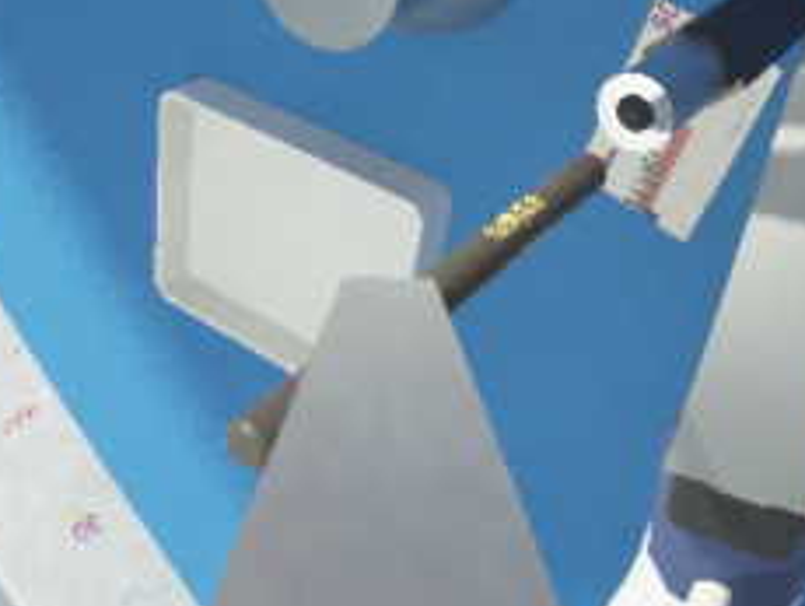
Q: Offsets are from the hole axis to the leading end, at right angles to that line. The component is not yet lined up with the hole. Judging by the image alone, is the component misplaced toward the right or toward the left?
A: Toward the right

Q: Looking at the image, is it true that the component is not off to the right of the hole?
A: No

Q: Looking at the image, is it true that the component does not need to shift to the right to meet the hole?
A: Yes

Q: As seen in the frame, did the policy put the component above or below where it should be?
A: Below

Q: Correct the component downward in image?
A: No

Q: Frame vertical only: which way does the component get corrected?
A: Toward the top
